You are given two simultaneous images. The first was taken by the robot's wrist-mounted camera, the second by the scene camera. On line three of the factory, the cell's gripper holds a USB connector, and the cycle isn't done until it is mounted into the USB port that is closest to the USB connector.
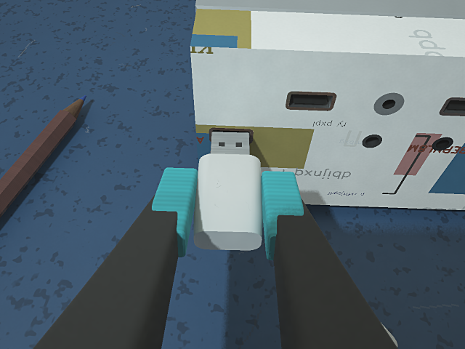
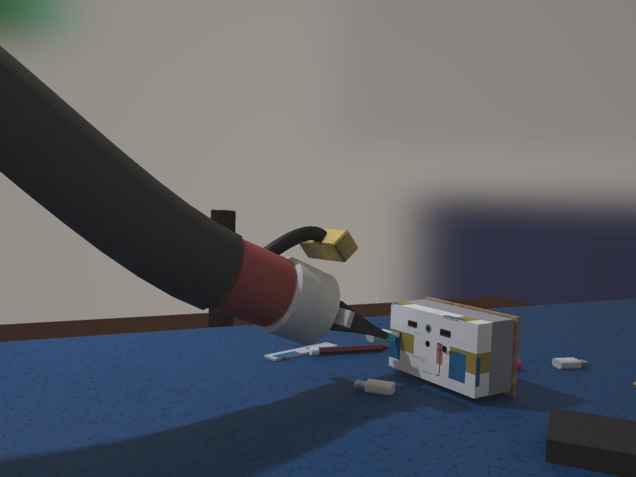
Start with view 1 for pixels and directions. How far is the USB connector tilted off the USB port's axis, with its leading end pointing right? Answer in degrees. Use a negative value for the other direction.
-1
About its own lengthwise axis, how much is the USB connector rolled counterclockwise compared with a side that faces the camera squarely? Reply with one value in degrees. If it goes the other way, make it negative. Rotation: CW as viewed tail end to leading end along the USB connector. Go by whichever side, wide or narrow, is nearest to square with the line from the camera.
0
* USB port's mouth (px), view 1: (231, 135)
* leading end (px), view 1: (230, 136)
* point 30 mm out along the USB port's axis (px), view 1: (227, 212)
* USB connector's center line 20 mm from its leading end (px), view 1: (229, 184)
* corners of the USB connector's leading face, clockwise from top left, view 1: (211, 131), (249, 132), (248, 142), (212, 141)
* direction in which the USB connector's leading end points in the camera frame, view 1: [0.02, -0.77, 0.64]
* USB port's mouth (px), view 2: (397, 334)
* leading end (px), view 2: (396, 333)
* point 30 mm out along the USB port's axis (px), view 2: (375, 337)
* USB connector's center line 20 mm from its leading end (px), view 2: (382, 335)
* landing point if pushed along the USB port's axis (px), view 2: (396, 333)
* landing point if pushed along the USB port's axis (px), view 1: (230, 134)
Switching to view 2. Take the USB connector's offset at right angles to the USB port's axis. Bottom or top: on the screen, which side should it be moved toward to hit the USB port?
bottom
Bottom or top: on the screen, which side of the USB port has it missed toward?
top
